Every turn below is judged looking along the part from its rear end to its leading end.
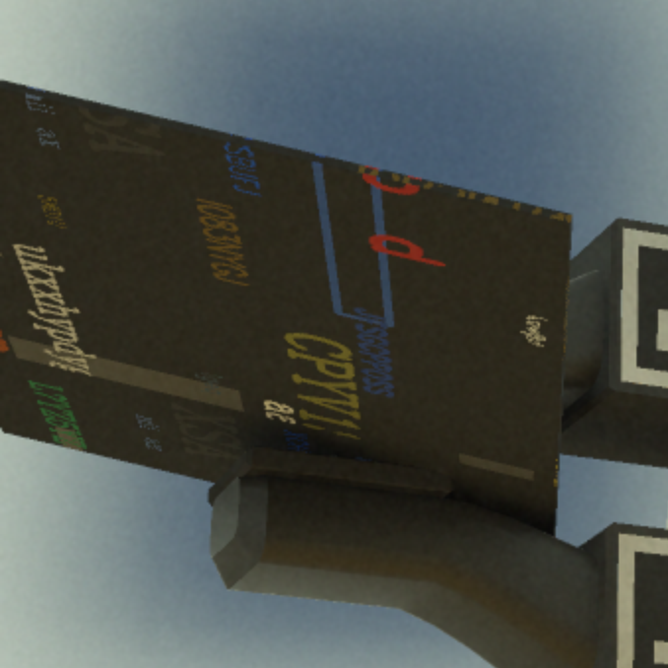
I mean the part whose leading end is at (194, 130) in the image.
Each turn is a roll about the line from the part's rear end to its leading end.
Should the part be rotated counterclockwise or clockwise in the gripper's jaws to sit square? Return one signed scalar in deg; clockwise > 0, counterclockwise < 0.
13
